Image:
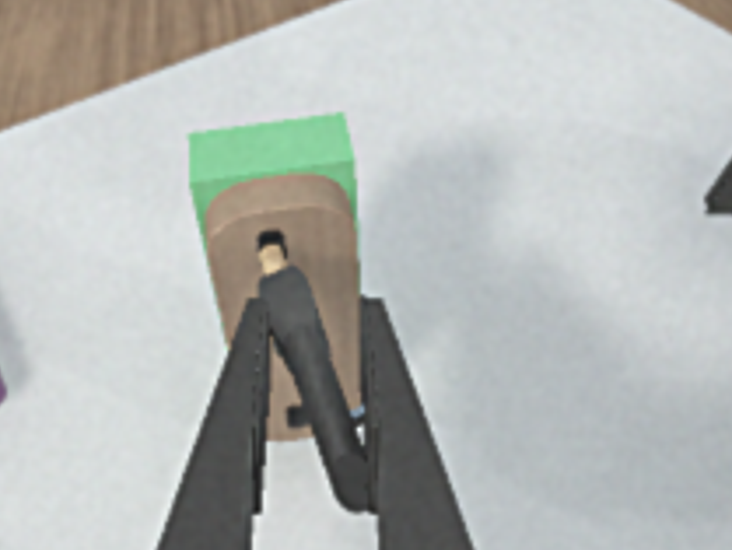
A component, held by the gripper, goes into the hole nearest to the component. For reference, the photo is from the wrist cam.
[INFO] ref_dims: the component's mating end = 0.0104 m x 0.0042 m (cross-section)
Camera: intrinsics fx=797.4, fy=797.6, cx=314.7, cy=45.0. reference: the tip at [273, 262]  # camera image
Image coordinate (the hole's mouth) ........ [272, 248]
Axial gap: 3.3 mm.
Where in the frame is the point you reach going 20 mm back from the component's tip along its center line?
[305, 351]
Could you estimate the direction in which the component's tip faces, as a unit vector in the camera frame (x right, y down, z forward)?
[-0.31, -0.54, 0.78]
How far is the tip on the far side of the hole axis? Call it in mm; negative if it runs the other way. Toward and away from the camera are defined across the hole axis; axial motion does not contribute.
-0.2
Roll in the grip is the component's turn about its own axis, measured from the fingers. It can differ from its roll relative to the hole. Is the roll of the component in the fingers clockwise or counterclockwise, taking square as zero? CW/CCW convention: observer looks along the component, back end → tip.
counterclockwise
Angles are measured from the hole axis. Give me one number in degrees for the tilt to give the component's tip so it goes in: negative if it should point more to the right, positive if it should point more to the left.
-10.8°
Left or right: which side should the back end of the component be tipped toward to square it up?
Left
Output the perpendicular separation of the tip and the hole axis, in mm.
0.2
